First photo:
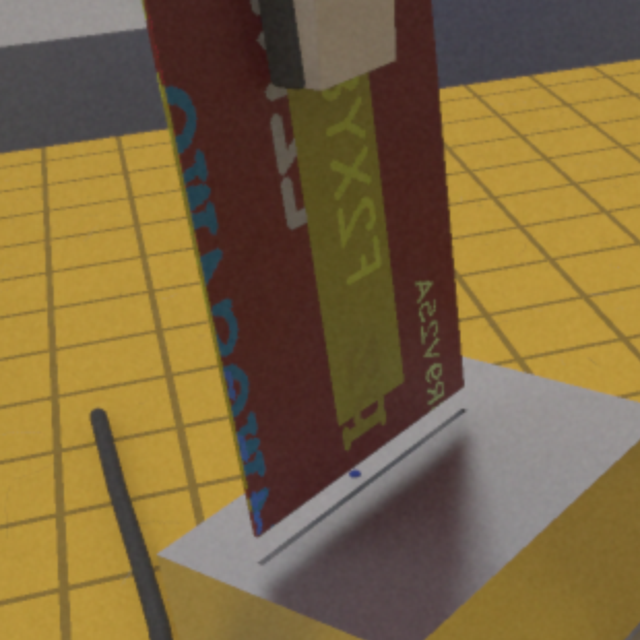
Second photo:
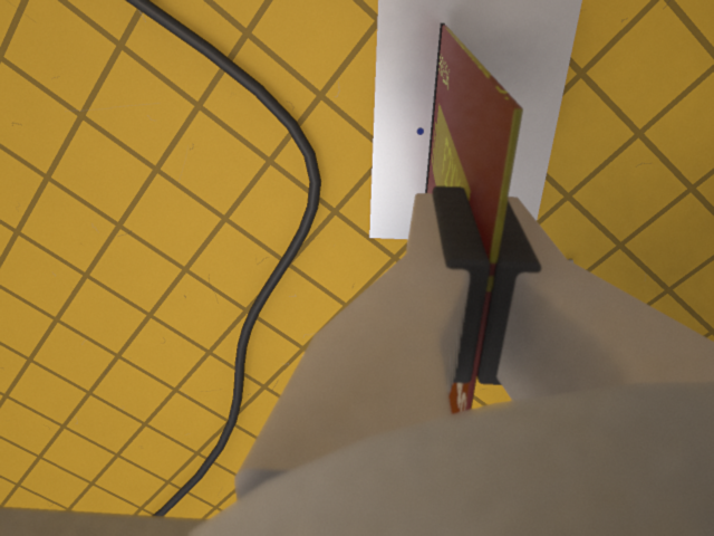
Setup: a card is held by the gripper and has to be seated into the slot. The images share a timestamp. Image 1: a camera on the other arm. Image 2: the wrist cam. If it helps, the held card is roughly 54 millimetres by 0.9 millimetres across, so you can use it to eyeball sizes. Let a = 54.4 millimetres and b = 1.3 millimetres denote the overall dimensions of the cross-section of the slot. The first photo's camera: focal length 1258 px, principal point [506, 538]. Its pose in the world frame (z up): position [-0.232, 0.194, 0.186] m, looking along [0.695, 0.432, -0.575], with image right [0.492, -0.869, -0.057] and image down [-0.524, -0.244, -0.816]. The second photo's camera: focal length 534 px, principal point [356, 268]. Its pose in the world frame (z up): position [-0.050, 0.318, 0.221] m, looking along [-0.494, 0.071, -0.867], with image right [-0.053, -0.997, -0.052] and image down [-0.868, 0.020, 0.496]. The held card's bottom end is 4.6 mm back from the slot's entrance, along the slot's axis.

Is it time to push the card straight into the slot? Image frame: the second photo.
Yes. It's lined up and straight, so slide it straight in.
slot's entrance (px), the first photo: [371, 480]
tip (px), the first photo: [368, 456]
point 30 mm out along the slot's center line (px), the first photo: [347, 315]
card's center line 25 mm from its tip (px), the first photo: [348, 317]
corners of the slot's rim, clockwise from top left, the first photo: [261, 559], [458, 411], [464, 412], [267, 562]
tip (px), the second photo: [434, 135]
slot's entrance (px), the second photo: [432, 131]
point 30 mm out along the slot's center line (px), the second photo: [442, 168]
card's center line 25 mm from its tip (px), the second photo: [442, 166]
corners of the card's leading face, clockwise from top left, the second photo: [442, 31], [445, 31], [427, 223], [424, 223]
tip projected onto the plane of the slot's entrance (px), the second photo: [432, 131]
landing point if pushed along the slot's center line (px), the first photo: [371, 479]
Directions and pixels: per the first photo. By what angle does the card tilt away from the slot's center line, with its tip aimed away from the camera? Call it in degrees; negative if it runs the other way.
0
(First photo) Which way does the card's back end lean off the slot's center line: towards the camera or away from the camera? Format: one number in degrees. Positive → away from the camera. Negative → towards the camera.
0
